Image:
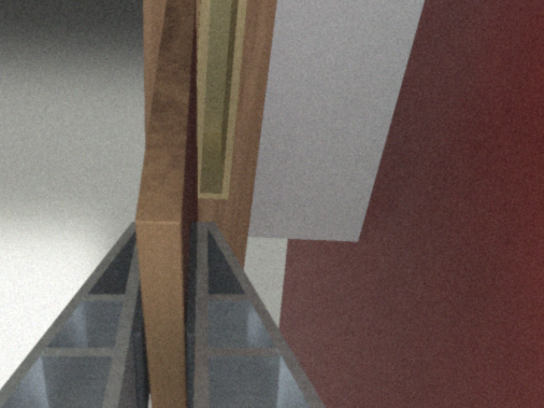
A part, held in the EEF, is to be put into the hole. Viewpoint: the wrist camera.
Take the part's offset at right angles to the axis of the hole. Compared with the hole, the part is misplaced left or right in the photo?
Left

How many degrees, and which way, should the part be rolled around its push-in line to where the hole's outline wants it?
3° clockwise.

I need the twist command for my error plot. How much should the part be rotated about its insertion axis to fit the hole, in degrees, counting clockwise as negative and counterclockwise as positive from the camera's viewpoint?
-3°

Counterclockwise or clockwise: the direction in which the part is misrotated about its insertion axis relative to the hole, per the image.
counterclockwise
